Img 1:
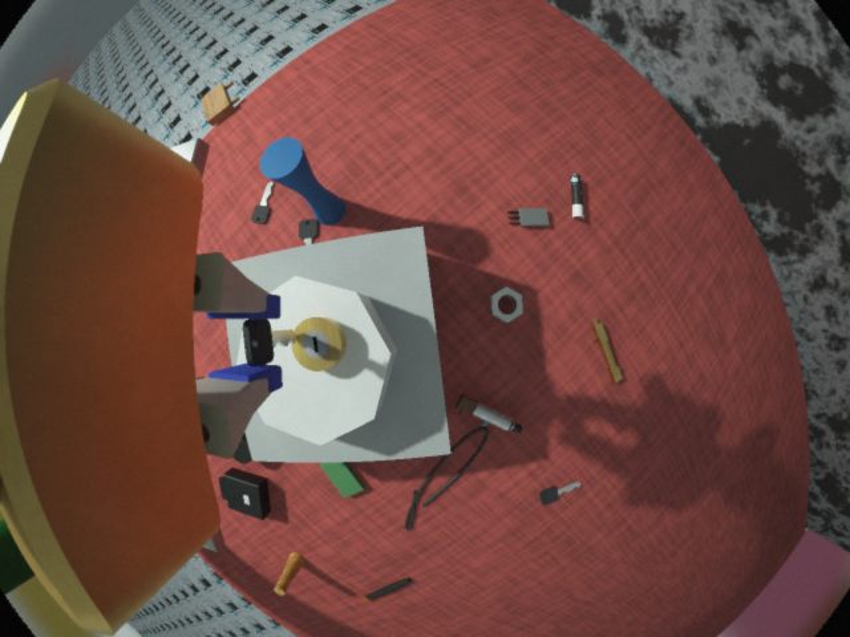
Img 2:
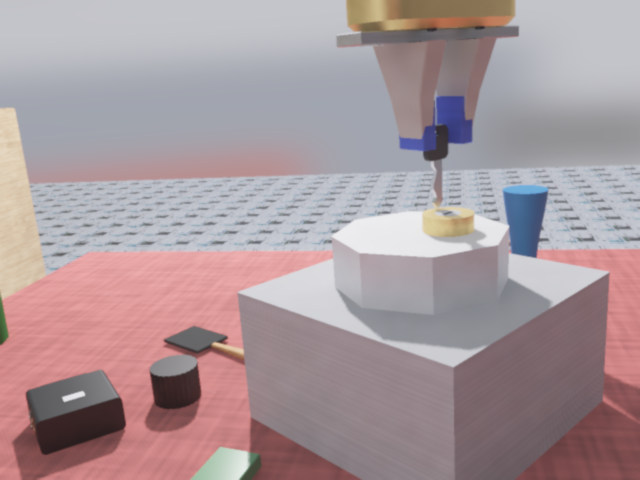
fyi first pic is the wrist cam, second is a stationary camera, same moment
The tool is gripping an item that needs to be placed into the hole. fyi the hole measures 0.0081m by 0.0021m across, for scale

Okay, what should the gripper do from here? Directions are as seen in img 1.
Shift the item 5.7 mm toward the bottom of the picture and 10.5 mm to the near side. Then guide it straight in.

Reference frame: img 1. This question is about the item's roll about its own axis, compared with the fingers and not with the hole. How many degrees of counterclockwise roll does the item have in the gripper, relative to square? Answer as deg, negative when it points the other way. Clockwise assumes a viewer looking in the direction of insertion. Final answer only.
6.3
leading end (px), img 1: [294, 336]
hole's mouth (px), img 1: [315, 344]
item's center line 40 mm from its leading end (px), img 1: [252, 342]
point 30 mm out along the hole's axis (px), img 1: [290, 350]
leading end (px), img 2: [437, 206]
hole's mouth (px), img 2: [448, 213]
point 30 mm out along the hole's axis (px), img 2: [447, 156]
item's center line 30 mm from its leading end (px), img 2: [436, 152]
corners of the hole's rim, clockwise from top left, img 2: [441, 214], [450, 211], [454, 211], [445, 214]
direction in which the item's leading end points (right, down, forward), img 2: [0.07, 0.96, 0.27]
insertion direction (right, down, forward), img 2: [0.07, 0.96, 0.27]
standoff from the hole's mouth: 1.1 mm
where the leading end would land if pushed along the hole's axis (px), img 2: [437, 208]
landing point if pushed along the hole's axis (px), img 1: [295, 336]
